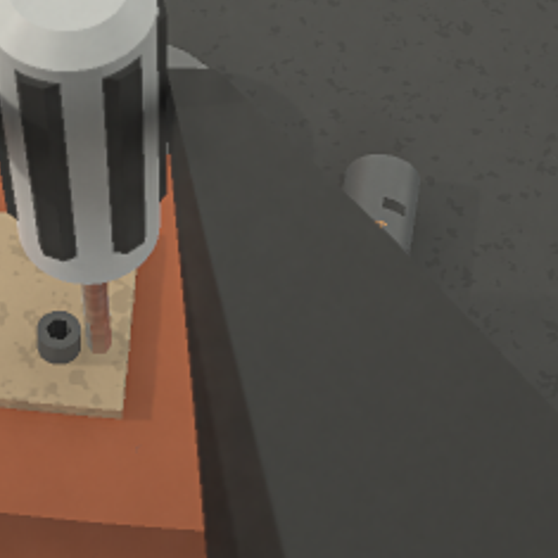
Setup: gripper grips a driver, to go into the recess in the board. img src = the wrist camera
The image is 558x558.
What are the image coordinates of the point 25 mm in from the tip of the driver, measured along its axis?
x=92, y=264

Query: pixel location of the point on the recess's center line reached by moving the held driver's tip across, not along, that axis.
x=58, y=321

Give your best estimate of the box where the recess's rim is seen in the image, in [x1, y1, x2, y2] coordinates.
[46, 319, 71, 339]

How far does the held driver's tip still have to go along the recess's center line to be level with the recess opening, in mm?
2.7 mm

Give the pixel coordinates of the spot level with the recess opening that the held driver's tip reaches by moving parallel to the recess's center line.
x=99, y=353

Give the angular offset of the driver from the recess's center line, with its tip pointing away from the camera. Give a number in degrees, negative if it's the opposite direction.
1

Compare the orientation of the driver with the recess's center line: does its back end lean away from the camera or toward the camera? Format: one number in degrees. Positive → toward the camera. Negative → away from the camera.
1

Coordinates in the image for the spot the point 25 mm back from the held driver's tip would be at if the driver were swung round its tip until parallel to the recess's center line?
x=102, y=260

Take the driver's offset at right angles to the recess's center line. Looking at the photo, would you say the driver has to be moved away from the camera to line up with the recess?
Yes

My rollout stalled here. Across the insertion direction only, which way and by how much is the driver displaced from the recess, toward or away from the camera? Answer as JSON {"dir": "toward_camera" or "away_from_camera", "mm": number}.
{"dir": "toward_camera", "mm": 4.3}

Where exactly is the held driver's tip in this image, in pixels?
x=99, y=344

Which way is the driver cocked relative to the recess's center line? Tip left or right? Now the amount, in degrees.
Right, 3 degrees

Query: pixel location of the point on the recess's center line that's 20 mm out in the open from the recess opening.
x=57, y=263

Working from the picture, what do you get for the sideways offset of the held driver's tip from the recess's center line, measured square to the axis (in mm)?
7.7 mm
